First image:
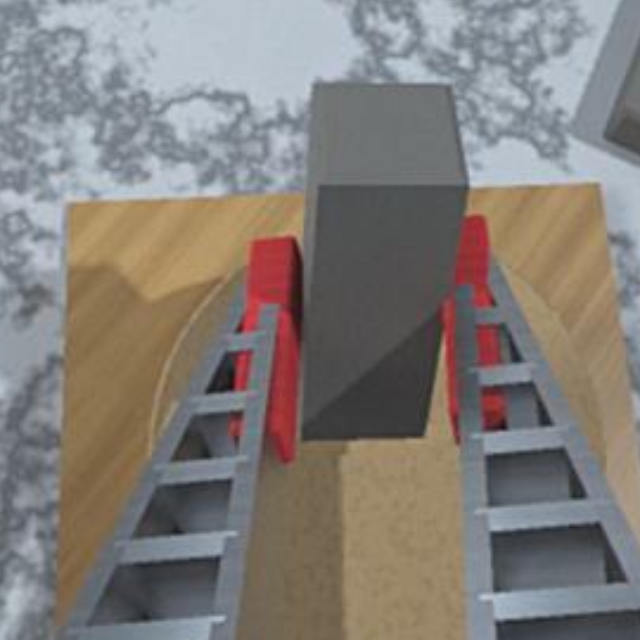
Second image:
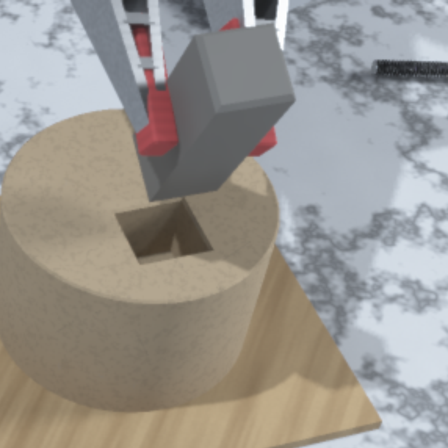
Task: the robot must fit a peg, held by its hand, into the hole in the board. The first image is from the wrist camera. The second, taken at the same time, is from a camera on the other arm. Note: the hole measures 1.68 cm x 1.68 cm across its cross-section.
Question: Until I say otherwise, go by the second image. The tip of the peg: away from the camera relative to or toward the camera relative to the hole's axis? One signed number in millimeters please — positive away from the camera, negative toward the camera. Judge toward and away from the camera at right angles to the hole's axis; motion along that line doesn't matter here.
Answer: 6.9

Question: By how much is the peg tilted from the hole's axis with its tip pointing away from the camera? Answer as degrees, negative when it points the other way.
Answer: 24

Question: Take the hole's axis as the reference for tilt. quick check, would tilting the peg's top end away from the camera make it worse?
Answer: no

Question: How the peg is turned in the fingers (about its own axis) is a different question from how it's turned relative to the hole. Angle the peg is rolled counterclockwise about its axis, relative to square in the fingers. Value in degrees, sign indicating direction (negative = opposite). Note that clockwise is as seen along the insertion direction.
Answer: 4

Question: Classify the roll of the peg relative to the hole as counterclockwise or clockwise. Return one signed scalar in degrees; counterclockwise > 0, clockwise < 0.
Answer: -2
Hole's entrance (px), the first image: (369, 361)
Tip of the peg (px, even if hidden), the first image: (358, 391)
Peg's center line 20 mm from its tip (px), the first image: (369, 293)
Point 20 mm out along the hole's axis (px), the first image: (383, 333)
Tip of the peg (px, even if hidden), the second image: (173, 165)
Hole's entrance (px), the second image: (161, 230)
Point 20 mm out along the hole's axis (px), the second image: (175, 163)
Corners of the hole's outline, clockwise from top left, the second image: (114, 211), (181, 198), (210, 248), (140, 263)
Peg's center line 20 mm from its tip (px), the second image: (200, 127)
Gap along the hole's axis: 13.5 mm
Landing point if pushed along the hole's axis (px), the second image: (164, 209)
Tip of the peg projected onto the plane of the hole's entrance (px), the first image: (350, 407)
